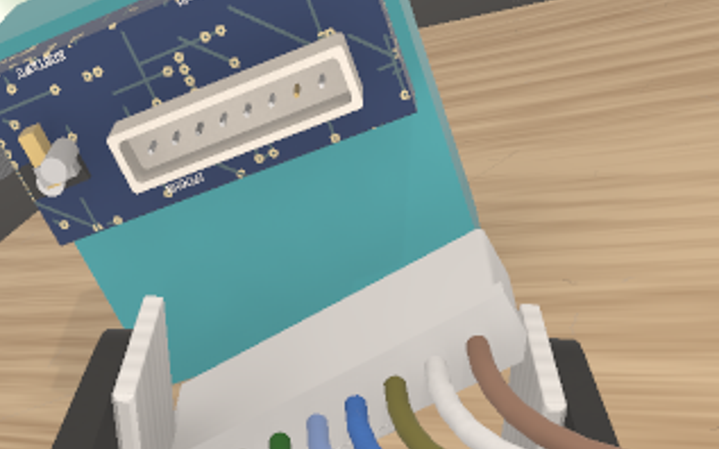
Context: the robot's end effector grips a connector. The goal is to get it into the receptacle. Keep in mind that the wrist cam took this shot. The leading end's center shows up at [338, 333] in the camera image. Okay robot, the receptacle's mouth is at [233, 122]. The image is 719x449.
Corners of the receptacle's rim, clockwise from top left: [116, 143], [336, 56], [353, 101], [137, 184]
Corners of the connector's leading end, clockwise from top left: [178, 384], [481, 224], [510, 278], [213, 427]
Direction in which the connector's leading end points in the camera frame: [0.02, -0.61, 0.79]
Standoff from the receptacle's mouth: 66.0 mm
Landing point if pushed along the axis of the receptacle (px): [343, 115]
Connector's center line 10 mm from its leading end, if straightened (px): [336, 385]
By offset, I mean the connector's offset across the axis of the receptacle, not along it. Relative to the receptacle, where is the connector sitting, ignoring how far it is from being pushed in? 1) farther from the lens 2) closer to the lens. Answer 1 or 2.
2
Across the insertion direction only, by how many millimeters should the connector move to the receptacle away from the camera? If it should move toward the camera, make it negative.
+4.1 mm
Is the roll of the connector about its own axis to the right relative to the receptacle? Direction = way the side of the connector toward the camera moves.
No
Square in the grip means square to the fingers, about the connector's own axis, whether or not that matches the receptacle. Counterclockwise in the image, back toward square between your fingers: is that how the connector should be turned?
No
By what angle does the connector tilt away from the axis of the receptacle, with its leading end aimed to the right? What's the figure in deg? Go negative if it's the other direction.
0
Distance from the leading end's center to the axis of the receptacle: 17.2 mm
